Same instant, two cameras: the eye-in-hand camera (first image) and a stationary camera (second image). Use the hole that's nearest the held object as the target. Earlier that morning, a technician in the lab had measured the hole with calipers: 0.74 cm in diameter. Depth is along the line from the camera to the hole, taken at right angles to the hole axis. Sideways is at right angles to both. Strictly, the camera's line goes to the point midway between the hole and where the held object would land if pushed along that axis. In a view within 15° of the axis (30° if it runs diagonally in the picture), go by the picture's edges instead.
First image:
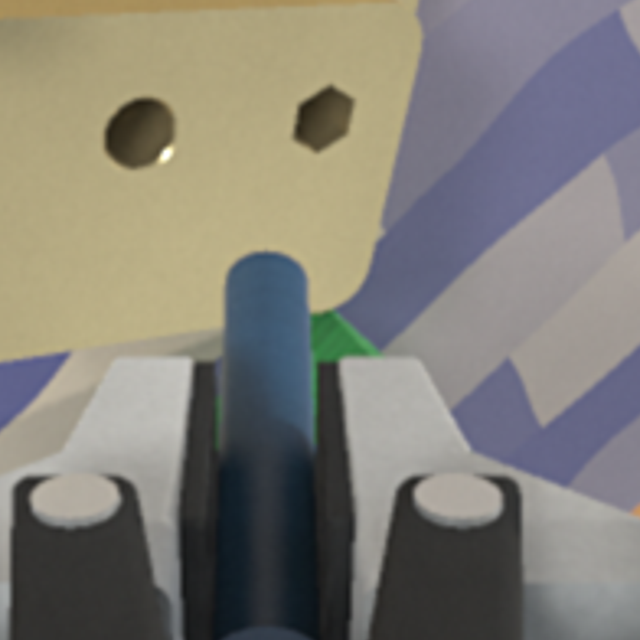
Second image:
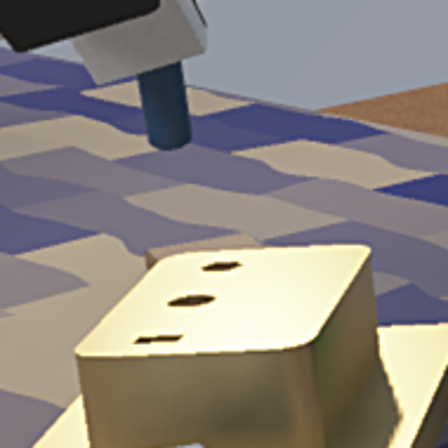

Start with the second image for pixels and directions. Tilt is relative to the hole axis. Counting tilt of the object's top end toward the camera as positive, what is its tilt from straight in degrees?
27°

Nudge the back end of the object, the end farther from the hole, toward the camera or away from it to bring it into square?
Away from it

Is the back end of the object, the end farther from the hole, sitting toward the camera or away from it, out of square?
Toward the camera
